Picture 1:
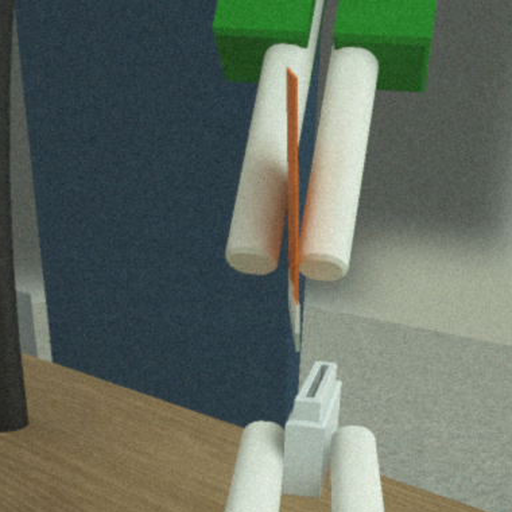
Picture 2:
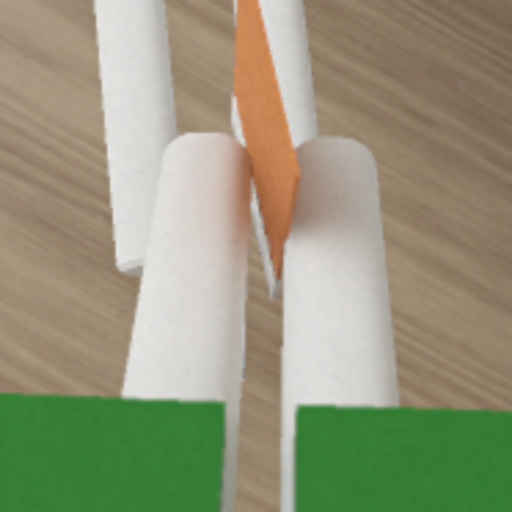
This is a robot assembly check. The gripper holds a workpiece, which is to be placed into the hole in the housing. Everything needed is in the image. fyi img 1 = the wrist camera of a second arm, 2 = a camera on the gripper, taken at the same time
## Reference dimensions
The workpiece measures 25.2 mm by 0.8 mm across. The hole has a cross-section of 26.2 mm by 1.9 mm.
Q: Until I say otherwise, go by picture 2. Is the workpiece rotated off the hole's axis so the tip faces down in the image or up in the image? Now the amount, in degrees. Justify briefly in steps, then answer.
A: Tip at (254, 209)
30 mm back along its center line: (262, 125)
If it were straight, that would be at (252, 168)
The difference has a component of 43.9 px up in the image
At about 9.03 px/mm, that's 43.9 / 9.03 = 4.9 mm
Its rear end leans asin(4.9 / 30) = 9° that way, so its tip points down in the image
=> 9° down
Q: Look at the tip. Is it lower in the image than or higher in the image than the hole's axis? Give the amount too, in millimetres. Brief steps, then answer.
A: Tip at (254, 209), hole at (214, 259)
Gap along the axis ≈ 13.2 mm
Pushed straight in, it lands at (254, 222)
Its miss has a component of 36.5 px up in the image
Scale that way ≈ 6.98 px/mm
Offset = 36.5 / 6.98 = 5.2 mm
=> 5.2 mm higher
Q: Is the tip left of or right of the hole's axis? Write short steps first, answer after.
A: Tip at (254, 209), hole at (214, 259)
Gap along the axis ≈ 13.2 mm
Pushed straight in, it lands at (254, 222)
Its miss has a component of 39.9 px right
Scale that way ≈ 6.99 px/mm
Offset = 39.9 / 6.99 = 5.7 mm
=> Right
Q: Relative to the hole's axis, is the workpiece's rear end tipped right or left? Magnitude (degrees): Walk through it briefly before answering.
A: Tip at (254, 209)
30 mm back along its center line: (262, 125)
If it were straight, that would be at (252, 168)
The difference has a component of 9.4 px right
At about 9.09 px/mm, that's 9.4 / 9.09 = 1.0 mm
Its rear end leans asin(1.0 / 30) = 2° that way, so its tip points left
=> 2° right
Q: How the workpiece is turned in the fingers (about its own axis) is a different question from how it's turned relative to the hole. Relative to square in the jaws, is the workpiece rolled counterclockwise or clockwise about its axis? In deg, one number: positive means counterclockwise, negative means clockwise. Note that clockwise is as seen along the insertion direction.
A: 14
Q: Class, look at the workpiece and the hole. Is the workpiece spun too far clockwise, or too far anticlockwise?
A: anticlockwise
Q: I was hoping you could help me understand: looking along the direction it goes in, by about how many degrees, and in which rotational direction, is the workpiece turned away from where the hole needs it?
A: 14° counterclockwise
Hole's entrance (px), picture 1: (317, 379)
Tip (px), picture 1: (293, 327)
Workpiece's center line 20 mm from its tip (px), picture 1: (292, 235)
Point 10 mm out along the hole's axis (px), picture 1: (320, 338)
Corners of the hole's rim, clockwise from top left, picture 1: (321, 363), (328, 364), (313, 397), (304, 396)
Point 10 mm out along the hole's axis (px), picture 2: (212, 251)
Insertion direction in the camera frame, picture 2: [-0.01, 0.08, 1.00]
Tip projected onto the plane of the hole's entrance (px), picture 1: (291, 383)
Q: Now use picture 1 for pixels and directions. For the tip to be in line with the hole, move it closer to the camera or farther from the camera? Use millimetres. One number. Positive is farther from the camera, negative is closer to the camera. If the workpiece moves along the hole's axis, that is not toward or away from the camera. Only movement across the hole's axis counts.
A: 4.6
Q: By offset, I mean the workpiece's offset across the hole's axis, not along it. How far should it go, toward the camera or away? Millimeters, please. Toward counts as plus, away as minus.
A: -4.6 mm
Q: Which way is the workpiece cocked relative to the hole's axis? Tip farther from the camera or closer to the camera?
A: Farther
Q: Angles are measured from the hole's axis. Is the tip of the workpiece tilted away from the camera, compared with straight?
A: Yes
